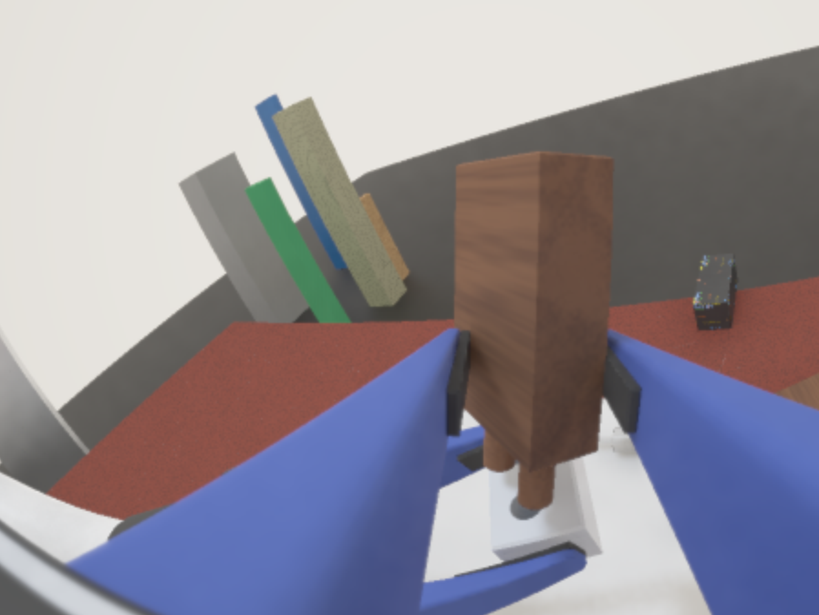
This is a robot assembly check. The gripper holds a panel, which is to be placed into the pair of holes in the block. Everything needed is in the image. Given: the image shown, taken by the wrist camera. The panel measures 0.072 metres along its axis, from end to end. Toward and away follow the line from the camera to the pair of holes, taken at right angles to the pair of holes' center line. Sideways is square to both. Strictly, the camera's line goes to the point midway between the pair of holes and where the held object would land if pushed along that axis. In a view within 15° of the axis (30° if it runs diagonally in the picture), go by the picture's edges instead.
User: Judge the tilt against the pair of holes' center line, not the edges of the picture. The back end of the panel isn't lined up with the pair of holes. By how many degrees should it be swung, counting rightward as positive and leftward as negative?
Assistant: -30°
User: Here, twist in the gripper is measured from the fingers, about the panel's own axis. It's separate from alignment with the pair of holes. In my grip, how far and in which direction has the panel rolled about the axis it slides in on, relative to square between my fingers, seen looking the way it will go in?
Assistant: 26° counterclockwise
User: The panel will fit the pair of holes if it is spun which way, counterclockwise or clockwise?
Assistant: clockwise
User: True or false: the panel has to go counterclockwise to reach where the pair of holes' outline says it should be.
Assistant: False.
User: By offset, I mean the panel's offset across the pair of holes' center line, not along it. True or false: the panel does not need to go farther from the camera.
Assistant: False
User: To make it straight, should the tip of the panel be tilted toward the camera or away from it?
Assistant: The tip should be tilted 12° away from the camera.
